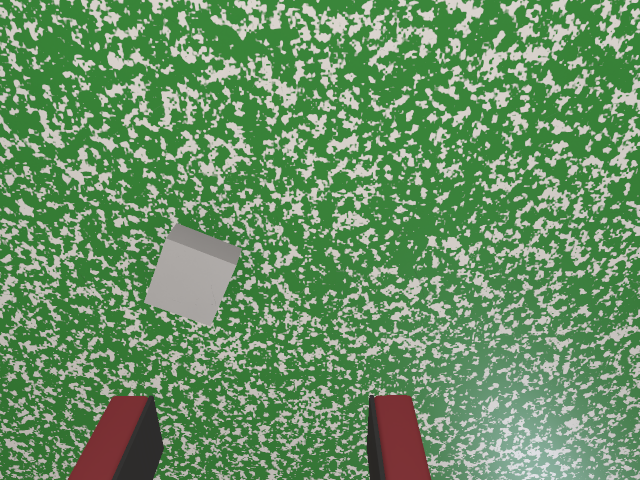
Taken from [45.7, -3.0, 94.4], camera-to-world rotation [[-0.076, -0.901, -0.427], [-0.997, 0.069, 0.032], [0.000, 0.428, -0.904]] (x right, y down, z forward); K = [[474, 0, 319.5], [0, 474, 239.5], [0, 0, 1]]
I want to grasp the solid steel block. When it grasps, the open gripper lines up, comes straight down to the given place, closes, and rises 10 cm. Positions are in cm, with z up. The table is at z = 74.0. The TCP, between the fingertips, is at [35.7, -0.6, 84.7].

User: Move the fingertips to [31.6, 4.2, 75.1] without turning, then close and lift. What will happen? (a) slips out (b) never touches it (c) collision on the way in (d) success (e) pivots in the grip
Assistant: b

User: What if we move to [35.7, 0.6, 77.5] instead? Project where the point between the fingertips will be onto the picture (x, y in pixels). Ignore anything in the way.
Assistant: [251, 289]

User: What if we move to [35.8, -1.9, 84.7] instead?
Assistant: [306, 414]

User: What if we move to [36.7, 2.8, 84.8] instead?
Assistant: [131, 403]

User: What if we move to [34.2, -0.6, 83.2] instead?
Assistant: [274, 419]

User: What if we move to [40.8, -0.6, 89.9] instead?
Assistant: [171, 442]

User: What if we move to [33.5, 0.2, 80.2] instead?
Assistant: [261, 374]

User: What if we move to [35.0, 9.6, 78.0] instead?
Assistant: [38, 323]
